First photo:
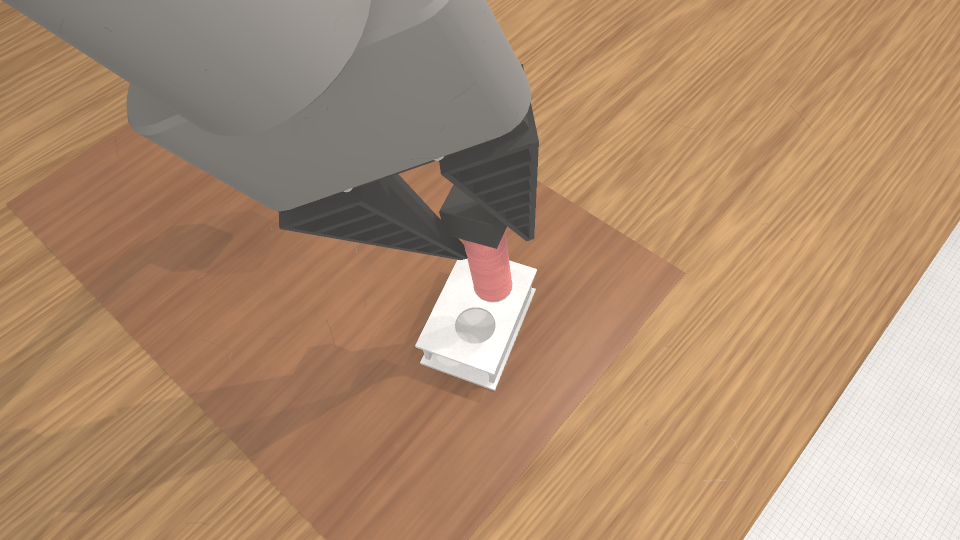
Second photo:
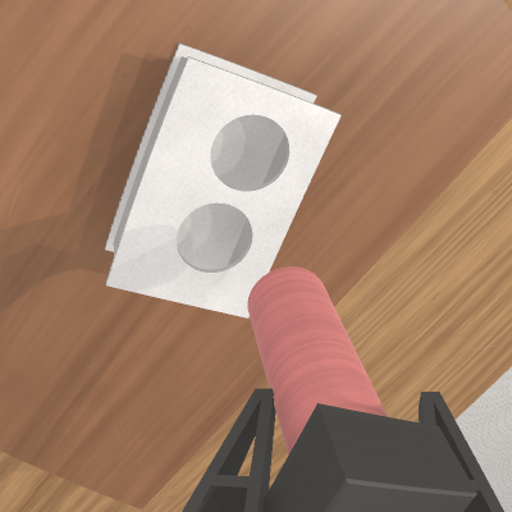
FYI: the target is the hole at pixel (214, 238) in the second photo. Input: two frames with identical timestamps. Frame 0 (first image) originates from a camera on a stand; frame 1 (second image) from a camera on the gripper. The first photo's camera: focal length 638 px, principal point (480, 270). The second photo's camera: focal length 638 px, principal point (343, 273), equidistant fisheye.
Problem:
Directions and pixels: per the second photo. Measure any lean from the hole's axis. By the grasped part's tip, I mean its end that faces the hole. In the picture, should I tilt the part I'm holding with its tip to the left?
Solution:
Yes
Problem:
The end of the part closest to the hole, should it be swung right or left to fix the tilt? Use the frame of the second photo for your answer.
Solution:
It should be swung left.
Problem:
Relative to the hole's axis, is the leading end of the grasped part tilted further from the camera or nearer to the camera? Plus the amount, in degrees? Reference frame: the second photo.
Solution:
Further, 2°
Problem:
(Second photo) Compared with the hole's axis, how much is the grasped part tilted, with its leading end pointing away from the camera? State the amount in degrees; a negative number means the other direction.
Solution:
2
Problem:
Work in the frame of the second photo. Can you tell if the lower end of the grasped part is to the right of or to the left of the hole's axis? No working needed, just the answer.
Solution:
Right
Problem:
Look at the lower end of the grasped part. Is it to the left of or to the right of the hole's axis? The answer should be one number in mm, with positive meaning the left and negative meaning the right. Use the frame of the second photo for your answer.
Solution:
-11
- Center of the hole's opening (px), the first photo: (475, 325)
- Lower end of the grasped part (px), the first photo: (493, 285)
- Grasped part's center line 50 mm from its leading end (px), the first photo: (483, 230)
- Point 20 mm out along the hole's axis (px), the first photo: (473, 309)
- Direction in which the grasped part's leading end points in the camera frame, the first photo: [0.11, 0.53, 0.84]
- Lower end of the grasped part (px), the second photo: (287, 302)
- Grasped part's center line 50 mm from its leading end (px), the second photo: (338, 437)
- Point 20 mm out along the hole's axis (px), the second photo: (226, 270)
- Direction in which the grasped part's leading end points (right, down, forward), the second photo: [-0.27, -0.48, 0.83]
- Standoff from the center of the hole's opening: 43 mm
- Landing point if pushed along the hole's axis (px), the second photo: (251, 229)
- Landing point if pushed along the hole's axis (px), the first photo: (494, 321)
